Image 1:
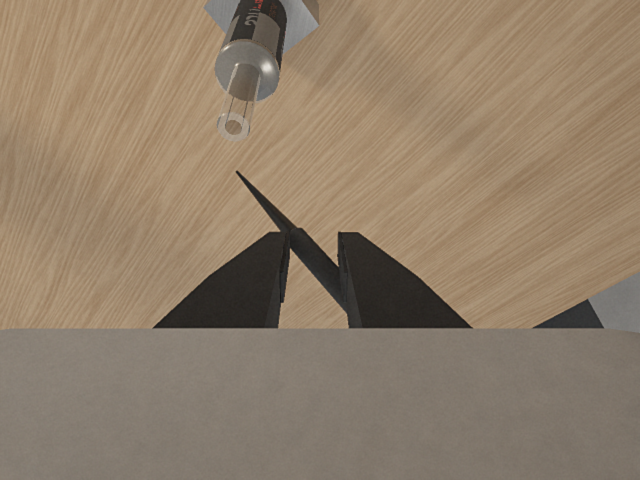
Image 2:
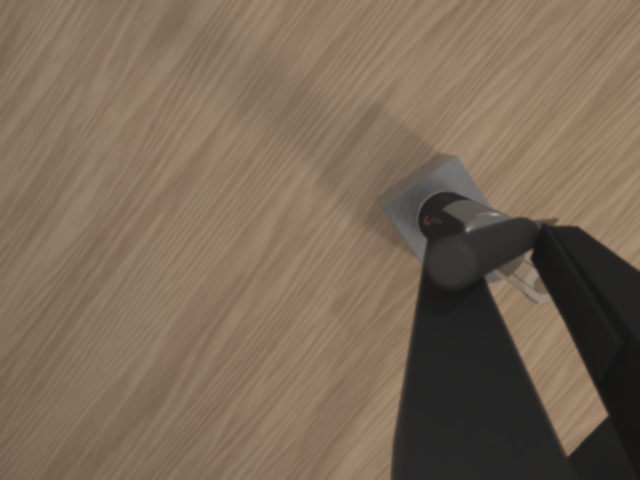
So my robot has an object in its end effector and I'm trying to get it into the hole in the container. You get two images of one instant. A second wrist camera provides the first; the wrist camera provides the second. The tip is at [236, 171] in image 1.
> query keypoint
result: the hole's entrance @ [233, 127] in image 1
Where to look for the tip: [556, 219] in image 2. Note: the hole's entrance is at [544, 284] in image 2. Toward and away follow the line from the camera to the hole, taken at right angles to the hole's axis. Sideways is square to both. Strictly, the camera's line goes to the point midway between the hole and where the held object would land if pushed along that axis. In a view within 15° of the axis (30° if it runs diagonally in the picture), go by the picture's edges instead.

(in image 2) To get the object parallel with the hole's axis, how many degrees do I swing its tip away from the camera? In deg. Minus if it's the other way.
-33
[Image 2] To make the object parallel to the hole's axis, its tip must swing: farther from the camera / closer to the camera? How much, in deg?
closer, 33°
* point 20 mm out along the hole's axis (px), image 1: [226, 154]
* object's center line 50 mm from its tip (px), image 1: [296, 238]
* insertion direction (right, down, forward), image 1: [-0.01, -0.70, 0.71]
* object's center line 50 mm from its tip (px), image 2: [519, 235]
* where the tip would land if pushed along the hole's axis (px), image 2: [555, 219]
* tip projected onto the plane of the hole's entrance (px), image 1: [236, 170]
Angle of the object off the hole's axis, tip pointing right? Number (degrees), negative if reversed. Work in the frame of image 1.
-34
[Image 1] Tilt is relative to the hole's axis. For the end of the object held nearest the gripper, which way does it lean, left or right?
right
